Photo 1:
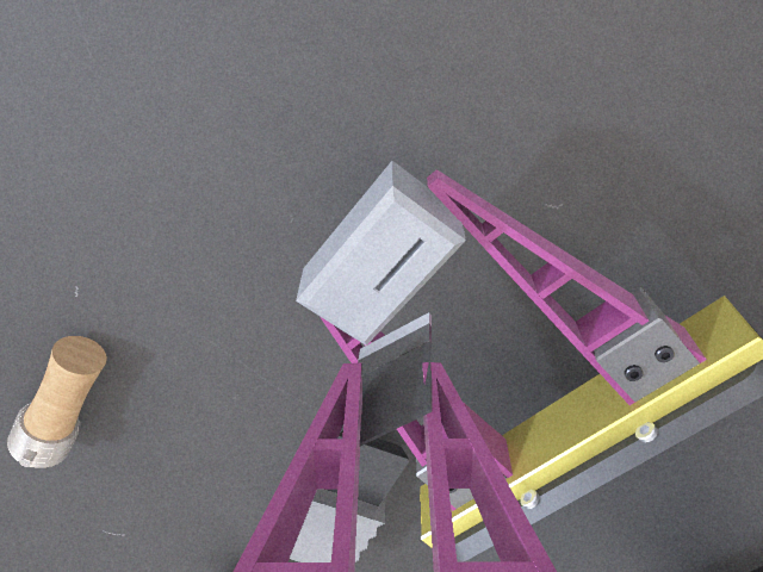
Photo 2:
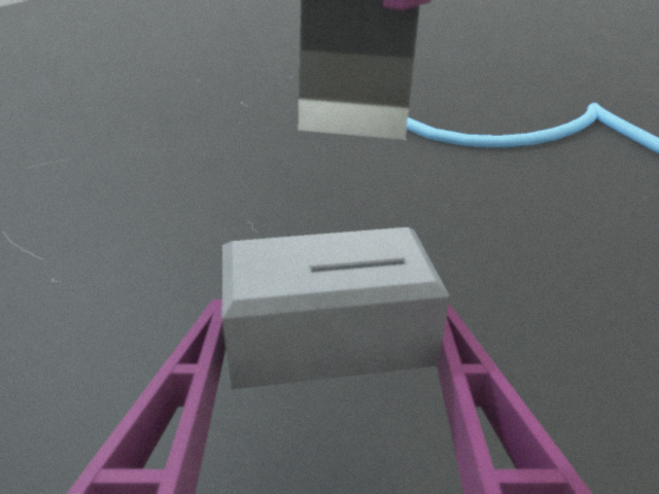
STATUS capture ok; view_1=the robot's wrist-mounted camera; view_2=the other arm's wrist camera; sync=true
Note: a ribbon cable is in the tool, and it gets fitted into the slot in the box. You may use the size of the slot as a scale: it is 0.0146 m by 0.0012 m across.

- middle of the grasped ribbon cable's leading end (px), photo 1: (395, 332)
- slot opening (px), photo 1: (399, 266)
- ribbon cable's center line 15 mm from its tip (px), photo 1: (390, 378)
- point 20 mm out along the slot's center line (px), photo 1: (401, 321)
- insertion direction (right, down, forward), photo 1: [0.01, -0.51, 0.86]
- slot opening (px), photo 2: (358, 265)
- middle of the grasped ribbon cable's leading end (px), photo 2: (351, 134)
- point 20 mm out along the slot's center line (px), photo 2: (363, 142)
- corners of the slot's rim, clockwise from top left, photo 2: (311, 266), (403, 258), (406, 263), (312, 271)
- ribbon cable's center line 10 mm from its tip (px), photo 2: (356, 53)
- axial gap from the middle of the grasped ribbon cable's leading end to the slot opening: 21 mm
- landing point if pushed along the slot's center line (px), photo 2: (347, 266)
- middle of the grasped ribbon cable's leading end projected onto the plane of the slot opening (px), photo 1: (394, 272)

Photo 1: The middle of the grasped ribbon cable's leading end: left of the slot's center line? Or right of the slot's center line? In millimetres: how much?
left, 1 mm

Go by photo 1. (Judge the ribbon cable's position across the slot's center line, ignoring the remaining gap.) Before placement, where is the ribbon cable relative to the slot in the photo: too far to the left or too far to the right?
It's too far to the left.

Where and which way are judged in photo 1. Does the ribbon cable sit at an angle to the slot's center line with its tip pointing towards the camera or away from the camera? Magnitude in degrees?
away, 7°

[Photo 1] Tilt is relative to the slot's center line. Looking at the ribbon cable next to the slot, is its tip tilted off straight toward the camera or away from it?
Its tip is tilted off away from the camera.

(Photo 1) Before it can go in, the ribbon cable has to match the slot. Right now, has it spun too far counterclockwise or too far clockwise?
clockwise

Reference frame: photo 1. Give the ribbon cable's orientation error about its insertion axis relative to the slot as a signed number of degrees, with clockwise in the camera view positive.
19°

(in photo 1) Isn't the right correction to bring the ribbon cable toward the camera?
Yes

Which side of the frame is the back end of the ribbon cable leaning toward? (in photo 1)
Left

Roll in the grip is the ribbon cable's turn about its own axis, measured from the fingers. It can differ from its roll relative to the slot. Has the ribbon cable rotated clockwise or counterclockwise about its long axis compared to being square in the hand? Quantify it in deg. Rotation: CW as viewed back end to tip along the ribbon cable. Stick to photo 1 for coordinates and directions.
counterclockwise, 32°
